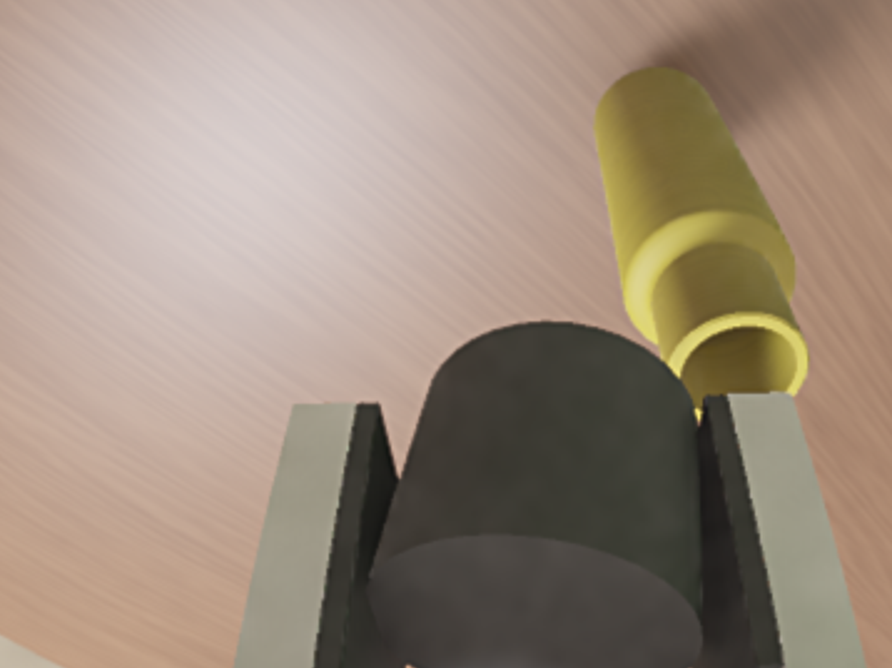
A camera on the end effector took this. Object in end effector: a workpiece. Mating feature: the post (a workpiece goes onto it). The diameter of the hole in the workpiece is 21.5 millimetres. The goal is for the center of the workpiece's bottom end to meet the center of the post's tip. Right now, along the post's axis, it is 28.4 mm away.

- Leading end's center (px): (560, 428)
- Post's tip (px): (739, 373)
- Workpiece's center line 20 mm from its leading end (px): (533, 615)
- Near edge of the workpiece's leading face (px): (524, 320)
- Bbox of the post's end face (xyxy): [669, 317, 806, 424]
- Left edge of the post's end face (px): (670, 387)
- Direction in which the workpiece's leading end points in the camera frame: [0.11, -0.68, 0.72]
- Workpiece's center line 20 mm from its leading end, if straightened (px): (568, 615)
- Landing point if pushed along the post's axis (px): (552, 261)

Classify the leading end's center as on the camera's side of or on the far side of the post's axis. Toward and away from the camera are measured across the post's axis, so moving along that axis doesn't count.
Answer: Camera's side

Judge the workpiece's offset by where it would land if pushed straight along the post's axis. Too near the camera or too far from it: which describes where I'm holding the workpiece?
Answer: Too near the camera.

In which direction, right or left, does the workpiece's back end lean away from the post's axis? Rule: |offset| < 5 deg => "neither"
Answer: Left
